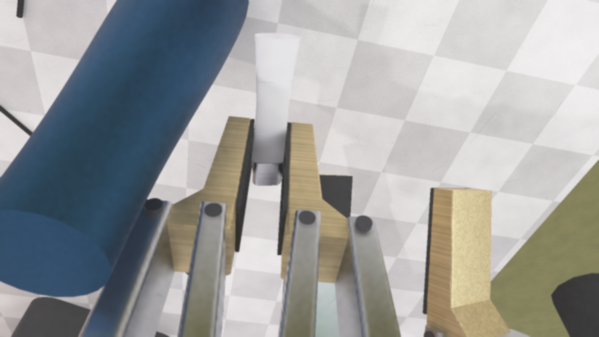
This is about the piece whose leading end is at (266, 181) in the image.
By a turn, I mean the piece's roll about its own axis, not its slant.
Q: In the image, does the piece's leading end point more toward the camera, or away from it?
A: Away

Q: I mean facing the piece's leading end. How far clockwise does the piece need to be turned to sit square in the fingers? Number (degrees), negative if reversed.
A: -8
